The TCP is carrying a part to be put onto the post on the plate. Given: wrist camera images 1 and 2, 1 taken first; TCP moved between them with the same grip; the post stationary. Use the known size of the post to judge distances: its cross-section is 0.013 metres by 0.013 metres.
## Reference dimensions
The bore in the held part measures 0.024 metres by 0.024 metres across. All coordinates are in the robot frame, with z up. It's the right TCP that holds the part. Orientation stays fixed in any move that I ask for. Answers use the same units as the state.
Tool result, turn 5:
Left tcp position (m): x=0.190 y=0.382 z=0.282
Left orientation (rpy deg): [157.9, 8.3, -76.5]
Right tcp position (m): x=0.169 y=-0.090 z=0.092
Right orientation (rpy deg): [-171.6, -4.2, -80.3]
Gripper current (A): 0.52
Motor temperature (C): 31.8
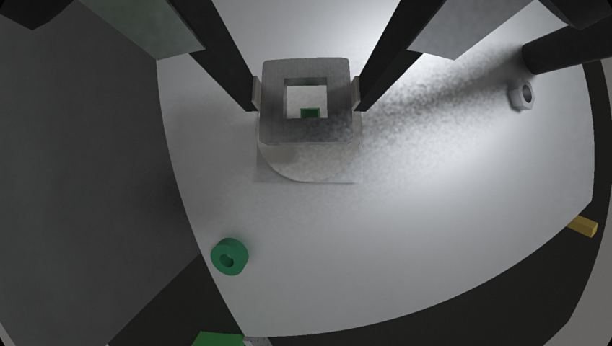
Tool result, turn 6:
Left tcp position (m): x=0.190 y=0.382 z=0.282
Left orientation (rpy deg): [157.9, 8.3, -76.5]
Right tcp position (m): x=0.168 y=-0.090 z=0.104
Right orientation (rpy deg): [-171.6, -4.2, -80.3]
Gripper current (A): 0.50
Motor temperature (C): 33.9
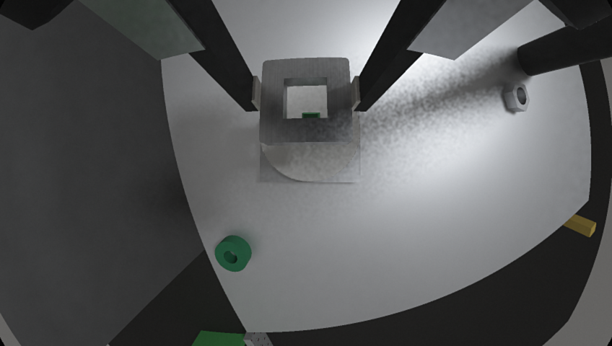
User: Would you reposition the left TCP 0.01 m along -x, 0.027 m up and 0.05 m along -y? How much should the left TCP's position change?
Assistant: x=-0.010 y=-0.050 z=0.027
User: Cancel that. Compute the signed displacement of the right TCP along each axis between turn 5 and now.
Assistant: x=-0.001 y=0.000 z=0.012
